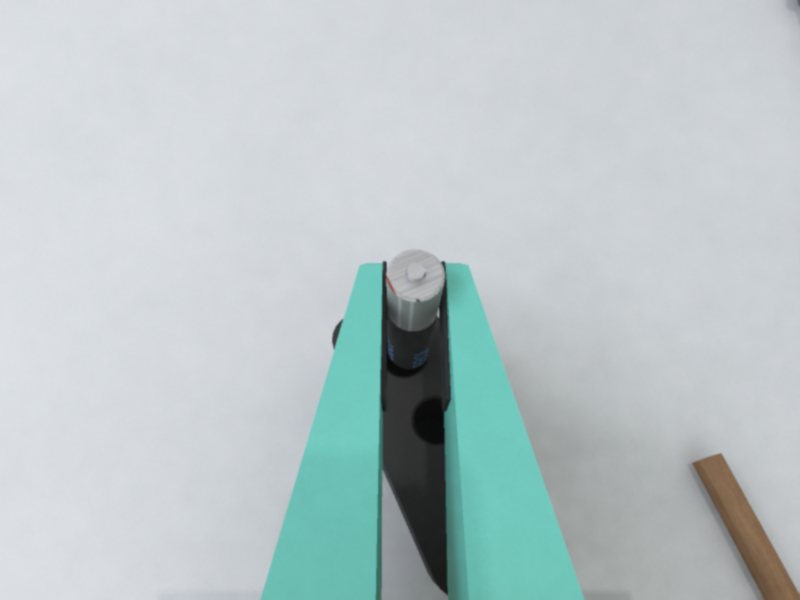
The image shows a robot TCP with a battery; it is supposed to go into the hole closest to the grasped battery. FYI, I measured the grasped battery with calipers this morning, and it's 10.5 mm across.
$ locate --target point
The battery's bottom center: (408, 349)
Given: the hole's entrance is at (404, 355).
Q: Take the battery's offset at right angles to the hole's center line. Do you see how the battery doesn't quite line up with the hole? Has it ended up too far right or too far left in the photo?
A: It's ended up too far right.

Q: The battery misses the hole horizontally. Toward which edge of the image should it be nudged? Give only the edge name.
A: left

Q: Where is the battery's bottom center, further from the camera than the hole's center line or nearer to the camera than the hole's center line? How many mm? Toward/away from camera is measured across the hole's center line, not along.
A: 1.6 mm further

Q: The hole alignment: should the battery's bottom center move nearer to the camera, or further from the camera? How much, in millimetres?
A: 1.6 mm nearer
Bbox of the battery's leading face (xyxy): [388, 330, 428, 368]
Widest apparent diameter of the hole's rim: 43 px
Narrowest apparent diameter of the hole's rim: 41 px
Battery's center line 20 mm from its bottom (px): (411, 321)
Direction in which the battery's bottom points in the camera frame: [-0.01, 0.39, 0.92]
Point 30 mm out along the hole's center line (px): (406, 308)

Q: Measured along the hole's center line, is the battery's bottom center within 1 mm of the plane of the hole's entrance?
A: Yes
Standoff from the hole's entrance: 0.2 mm
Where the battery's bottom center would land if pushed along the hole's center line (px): (408, 349)
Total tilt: 1.0°
